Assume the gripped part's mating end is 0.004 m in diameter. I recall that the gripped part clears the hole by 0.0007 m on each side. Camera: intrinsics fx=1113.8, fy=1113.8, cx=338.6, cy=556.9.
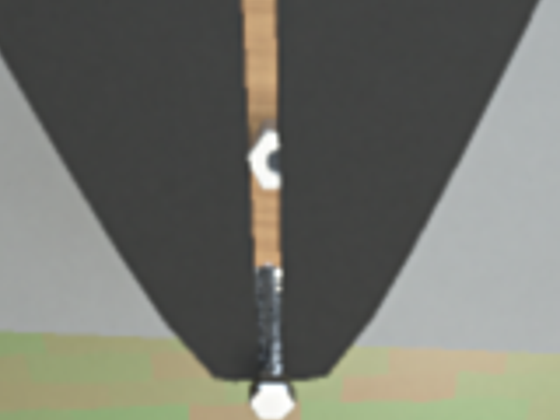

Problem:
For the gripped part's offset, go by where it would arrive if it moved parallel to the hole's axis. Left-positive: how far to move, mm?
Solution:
-3.1 mm
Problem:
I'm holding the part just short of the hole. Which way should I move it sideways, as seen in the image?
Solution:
Right.
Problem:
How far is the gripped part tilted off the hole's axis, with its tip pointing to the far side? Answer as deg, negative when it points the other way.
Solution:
0
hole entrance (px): [281, 162]
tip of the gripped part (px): [267, 272]
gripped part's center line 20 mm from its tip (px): [270, 350]
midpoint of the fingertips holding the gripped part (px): [271, 372]
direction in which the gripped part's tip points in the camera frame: [-0.06, -0.77, 0.64]
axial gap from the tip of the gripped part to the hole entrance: 3.44 cm
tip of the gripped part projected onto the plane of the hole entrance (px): [264, 160]
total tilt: 0°
